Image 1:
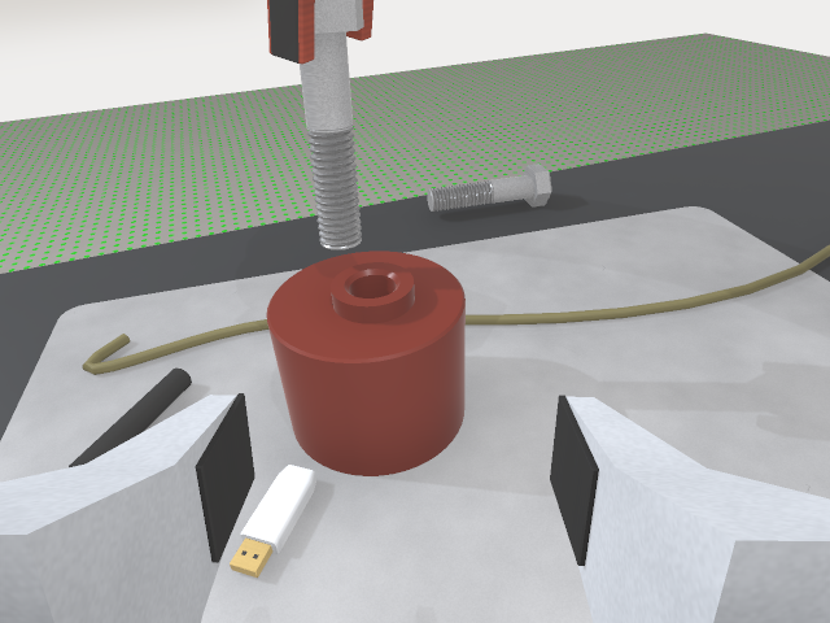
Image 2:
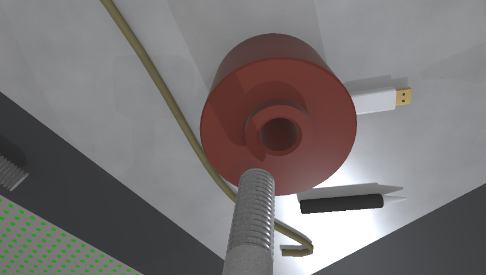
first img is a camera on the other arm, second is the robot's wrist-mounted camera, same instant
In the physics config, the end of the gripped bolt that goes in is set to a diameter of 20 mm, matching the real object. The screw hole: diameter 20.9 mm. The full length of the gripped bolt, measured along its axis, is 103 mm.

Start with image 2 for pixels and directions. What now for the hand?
Tilt the gripped bolt's tail end 4.3 degrees right, pivoting on its tip. Move the gripped bolt 14.0 mm right and 21.7 mm to the near side. Then push it straight in.
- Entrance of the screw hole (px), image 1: [372, 283]
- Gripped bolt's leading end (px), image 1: [341, 242]
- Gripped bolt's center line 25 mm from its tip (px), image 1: [336, 189]
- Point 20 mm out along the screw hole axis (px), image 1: [368, 243]
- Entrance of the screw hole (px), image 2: [279, 136]
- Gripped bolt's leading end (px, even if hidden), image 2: [257, 181]
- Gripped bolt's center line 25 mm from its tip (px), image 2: [253, 213]
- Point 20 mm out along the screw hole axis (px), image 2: [282, 156]
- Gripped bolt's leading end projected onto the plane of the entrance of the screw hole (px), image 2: [256, 171]
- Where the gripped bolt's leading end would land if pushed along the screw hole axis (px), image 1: [343, 260]

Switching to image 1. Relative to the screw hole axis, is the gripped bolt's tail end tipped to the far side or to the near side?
Far side

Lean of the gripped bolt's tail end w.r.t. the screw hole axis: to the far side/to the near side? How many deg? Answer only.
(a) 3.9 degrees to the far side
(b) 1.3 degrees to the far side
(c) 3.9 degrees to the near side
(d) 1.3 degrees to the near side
a

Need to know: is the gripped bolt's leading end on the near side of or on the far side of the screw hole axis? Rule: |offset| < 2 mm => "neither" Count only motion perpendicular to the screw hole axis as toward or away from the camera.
Far side

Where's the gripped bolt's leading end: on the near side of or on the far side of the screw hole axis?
Far side
